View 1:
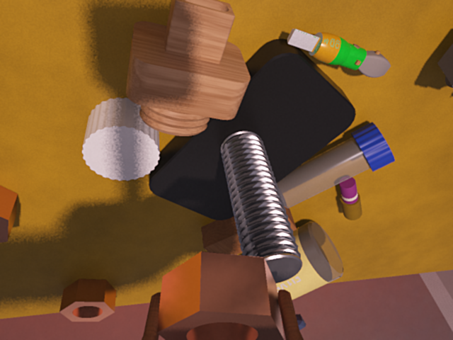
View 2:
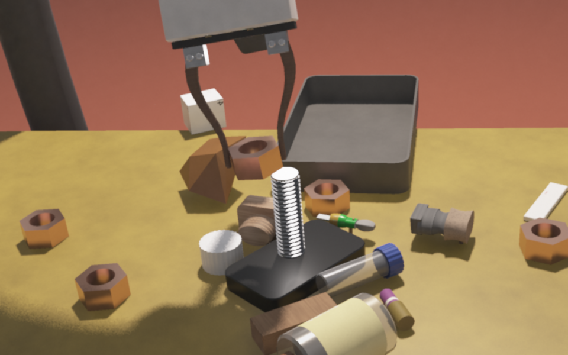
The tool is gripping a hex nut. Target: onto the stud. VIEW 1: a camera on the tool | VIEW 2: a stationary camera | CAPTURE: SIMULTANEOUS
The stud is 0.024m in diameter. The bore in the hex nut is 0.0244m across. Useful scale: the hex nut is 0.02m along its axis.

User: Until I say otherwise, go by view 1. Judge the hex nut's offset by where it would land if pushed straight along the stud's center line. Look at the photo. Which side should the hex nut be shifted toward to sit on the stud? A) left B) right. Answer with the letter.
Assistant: B

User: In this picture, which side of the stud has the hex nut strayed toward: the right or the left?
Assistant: It has strayed toward the left.

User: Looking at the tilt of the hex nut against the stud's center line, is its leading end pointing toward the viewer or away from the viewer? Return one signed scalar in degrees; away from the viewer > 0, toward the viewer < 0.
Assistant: +1

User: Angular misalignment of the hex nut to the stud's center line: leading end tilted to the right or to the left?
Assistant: Right

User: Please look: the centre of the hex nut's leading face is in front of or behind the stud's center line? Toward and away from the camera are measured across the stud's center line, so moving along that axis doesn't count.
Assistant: In front

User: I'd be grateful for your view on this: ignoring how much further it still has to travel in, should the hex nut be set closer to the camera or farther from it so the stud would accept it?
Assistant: farther
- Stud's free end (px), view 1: (275, 271)
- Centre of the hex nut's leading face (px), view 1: (221, 280)
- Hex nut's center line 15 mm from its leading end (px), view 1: (222, 320)
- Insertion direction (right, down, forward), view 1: [-0.15, -0.71, 0.69]
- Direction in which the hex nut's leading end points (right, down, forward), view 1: [-0.03, -0.71, 0.70]
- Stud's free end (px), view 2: (284, 173)
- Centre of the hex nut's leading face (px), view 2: (258, 168)
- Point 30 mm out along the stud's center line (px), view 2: (281, 140)
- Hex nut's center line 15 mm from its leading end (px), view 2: (254, 152)
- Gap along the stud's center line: 2.8 mm
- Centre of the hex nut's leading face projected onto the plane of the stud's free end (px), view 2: (258, 171)
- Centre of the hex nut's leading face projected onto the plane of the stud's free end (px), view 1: (220, 273)

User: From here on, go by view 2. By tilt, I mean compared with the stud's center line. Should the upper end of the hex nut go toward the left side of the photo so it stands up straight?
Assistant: No

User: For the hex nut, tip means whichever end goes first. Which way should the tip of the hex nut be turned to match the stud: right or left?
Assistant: Left
